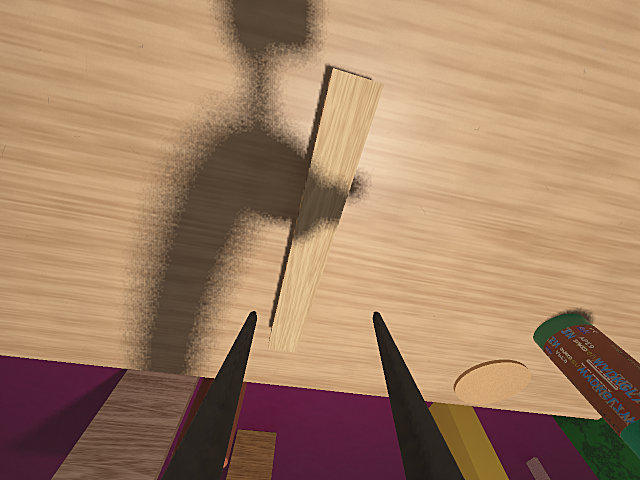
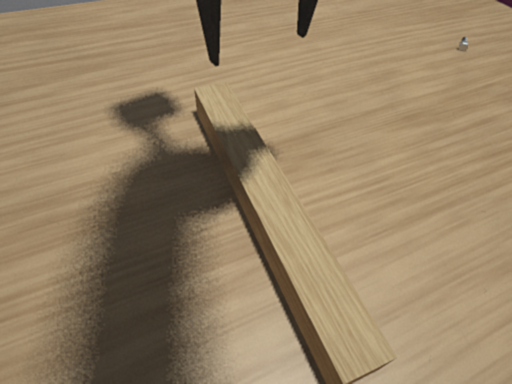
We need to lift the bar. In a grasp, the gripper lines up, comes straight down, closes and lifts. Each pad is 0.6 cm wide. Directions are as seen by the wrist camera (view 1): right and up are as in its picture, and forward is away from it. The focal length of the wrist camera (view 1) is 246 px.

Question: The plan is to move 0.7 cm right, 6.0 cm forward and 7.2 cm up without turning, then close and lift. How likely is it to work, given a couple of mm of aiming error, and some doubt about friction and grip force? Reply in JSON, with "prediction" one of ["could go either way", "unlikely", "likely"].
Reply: {"prediction": "likely"}
